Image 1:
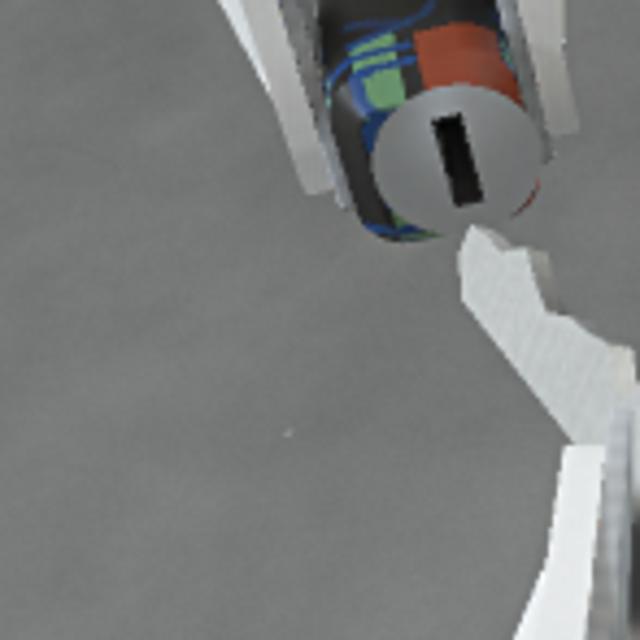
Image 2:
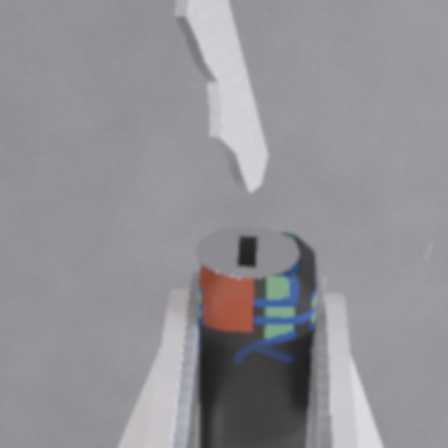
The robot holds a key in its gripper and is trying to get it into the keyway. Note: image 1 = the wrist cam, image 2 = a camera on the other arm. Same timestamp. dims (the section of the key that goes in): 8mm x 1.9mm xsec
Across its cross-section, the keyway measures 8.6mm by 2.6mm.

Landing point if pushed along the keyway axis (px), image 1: x=466, y=191
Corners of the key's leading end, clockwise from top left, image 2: x=239, y=191, x=249, y=183, x=260, y=184, x=250, y=193

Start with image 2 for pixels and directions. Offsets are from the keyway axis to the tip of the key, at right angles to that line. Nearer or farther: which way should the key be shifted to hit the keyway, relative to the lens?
Nearer

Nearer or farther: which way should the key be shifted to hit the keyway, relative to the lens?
Nearer

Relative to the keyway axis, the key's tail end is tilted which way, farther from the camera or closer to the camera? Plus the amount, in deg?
1° farther
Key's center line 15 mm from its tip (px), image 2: x=221, y=84
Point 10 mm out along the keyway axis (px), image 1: x=469, y=221
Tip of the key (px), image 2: x=250, y=188
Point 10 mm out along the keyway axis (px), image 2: x=249, y=184
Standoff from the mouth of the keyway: 8.0 mm

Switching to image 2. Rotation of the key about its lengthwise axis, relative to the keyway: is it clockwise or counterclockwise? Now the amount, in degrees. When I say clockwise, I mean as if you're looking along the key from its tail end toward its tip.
36° clockwise

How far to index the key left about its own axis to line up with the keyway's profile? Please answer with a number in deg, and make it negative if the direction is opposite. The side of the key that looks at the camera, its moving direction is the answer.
-36

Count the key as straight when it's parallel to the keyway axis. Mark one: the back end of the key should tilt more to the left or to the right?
right
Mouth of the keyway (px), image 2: x=247, y=251
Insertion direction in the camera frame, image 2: [-0.04, 0.86, 0.52]
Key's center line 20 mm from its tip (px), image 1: x=571, y=356
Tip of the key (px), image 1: x=475, y=240
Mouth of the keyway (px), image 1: x=458, y=160
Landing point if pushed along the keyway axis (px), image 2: x=248, y=240

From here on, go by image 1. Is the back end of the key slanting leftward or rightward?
It slants rightward.

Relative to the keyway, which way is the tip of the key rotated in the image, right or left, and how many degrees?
Left, 15 degrees
